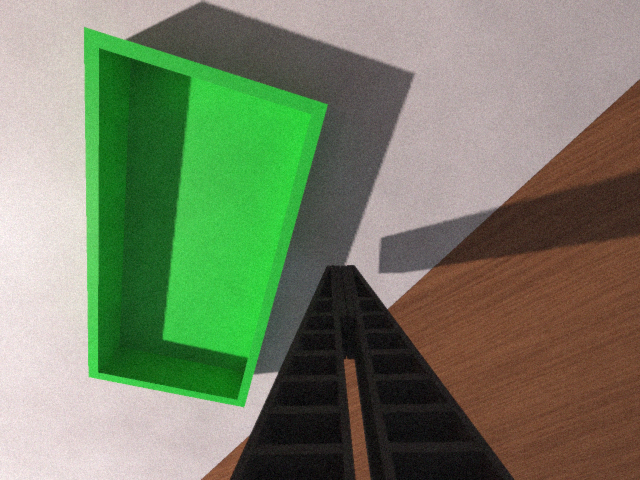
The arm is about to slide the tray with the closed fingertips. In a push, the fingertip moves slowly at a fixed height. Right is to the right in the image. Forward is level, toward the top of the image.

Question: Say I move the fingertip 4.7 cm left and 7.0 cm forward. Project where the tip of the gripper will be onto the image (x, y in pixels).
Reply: [191, 87]

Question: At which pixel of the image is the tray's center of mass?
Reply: [197, 251]

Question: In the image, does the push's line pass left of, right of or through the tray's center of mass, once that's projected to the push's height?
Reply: Right of it

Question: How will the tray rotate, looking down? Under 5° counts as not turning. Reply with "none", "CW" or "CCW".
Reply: CCW

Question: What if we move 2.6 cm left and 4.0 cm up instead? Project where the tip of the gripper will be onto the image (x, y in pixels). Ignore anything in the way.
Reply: [256, 361]
